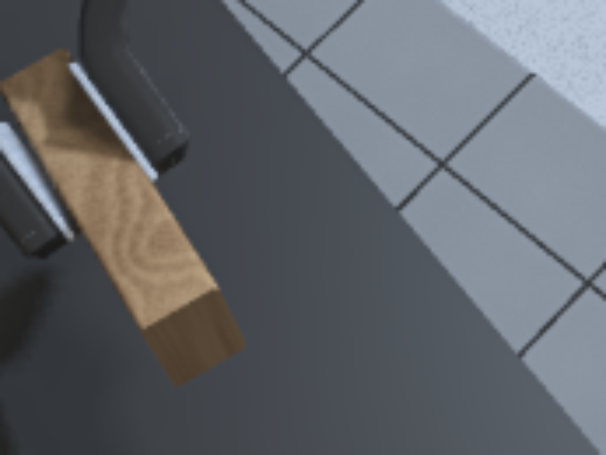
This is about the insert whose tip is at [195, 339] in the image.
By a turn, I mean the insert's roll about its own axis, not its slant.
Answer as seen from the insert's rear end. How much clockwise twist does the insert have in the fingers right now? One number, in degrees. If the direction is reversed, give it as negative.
-9
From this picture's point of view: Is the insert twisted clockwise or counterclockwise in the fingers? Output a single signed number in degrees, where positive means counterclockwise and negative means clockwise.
-9
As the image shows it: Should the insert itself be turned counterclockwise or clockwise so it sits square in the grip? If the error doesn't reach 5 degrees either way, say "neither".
Counterclockwise
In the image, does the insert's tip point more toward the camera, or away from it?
Toward
